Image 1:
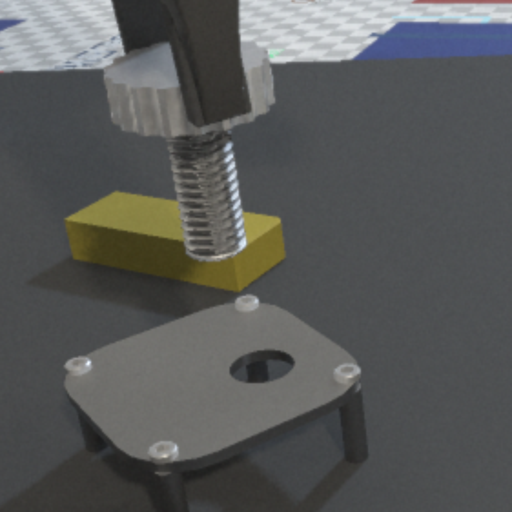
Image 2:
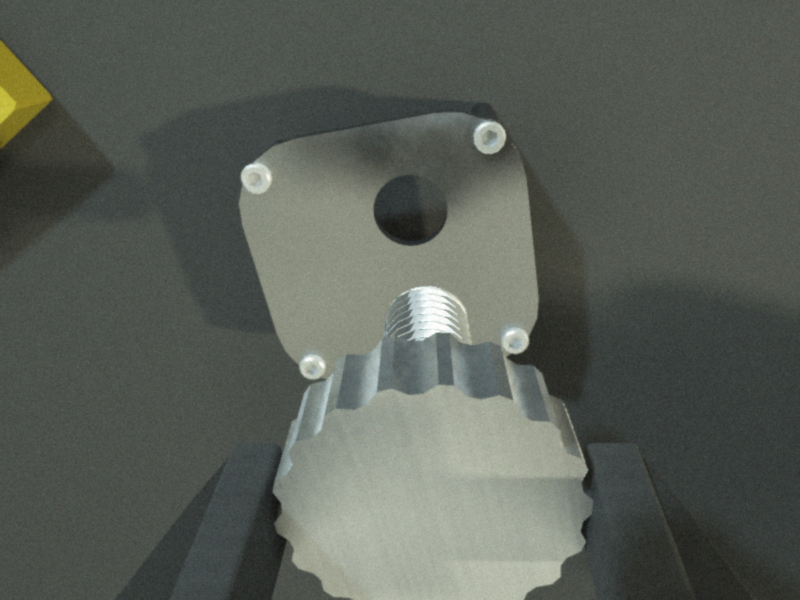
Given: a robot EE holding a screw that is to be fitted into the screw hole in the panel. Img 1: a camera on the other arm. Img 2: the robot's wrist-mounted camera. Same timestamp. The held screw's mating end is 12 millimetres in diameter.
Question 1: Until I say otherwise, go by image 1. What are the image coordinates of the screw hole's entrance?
[262, 366]

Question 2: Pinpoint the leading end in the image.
[216, 247]

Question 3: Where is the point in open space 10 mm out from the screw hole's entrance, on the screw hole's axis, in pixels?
[255, 324]

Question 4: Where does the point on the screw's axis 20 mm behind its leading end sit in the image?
[200, 149]

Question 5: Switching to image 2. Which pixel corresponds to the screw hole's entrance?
[410, 211]

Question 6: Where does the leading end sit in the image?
[426, 321]

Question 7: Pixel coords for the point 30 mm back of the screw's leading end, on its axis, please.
[430, 467]

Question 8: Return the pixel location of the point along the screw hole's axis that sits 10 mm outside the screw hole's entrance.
[407, 230]

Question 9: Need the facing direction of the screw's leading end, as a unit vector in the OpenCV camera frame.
[0.03, -0.45, 0.89]

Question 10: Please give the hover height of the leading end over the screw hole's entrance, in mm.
30.2 mm

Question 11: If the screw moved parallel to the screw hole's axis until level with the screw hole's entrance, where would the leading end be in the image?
[430, 243]

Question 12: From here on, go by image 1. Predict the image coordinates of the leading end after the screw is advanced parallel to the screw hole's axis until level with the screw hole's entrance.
[239, 382]

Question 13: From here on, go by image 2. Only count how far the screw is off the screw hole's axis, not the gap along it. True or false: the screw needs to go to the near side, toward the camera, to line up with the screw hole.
True

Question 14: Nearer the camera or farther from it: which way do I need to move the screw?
Nearer the camera.

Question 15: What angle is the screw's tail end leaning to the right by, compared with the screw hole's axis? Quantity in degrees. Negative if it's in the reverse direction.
2.0

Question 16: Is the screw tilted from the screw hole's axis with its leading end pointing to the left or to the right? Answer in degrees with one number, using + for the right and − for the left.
-2.0

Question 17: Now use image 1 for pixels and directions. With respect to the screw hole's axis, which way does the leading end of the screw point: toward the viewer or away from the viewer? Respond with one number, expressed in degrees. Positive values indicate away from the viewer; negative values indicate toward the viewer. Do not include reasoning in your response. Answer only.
2.0

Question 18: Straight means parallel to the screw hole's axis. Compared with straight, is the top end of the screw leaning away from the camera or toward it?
Toward

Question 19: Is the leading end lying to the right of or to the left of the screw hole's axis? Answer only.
Left

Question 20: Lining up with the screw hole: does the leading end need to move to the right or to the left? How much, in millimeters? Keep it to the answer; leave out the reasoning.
Right, 5.1 mm
